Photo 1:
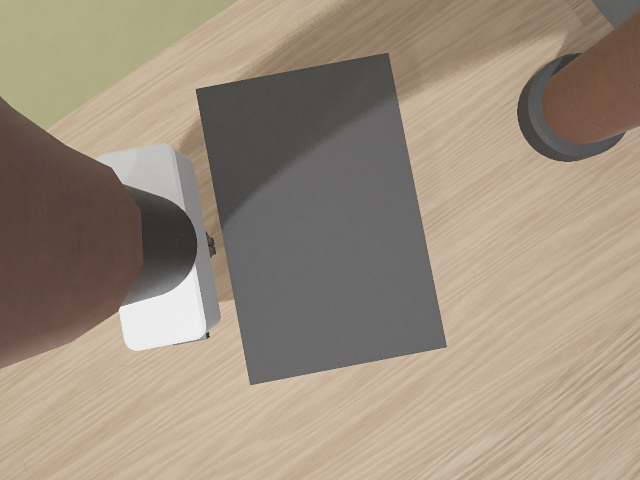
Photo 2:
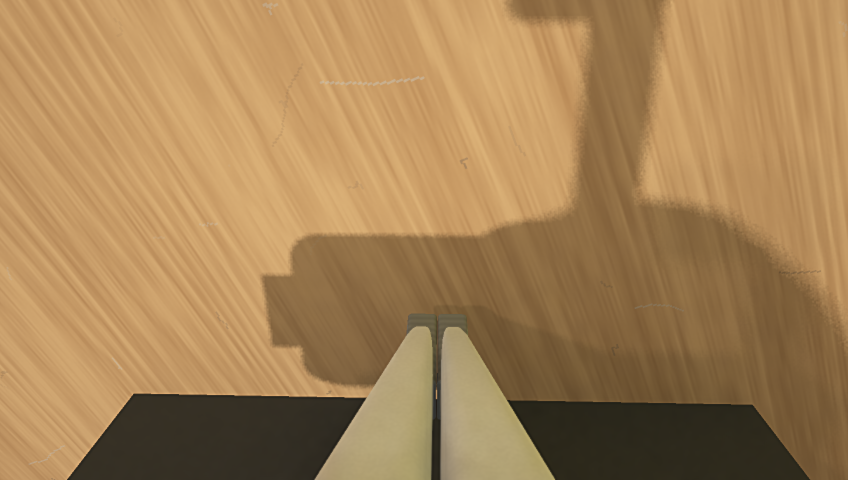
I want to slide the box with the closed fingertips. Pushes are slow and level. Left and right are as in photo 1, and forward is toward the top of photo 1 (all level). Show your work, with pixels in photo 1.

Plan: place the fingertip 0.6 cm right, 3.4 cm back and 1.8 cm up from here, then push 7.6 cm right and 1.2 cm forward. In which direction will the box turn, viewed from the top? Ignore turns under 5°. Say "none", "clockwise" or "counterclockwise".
Center of mass: (320, 222)
Path: (208, 289) to (303, 273)
Looking along the push, its line passes 3.7 cm right of the center of mass.
Pushing on the right turns it counterclockwise.
Answer: counterclockwise
